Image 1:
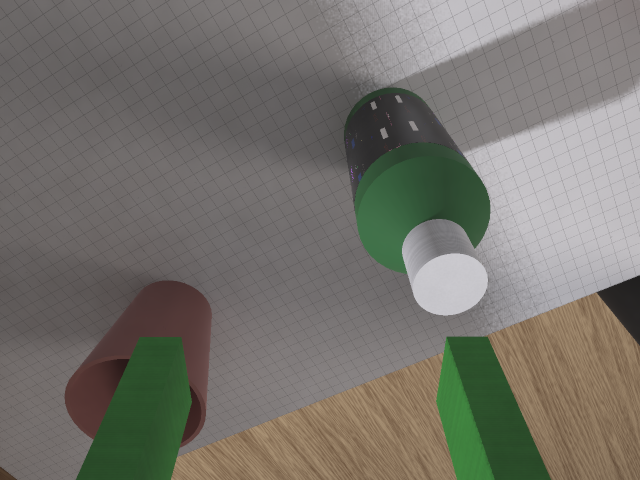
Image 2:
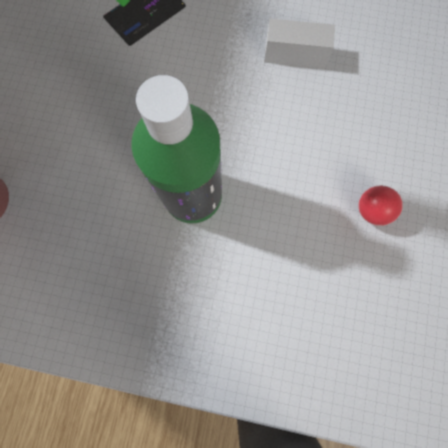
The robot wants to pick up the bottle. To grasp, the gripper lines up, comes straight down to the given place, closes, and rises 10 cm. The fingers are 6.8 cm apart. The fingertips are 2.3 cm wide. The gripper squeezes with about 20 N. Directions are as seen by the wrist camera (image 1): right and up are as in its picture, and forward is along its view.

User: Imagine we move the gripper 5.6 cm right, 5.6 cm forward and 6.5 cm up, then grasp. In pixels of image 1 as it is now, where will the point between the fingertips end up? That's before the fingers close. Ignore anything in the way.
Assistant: [465, 157]

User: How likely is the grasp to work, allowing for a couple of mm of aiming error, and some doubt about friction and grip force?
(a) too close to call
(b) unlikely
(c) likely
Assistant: b
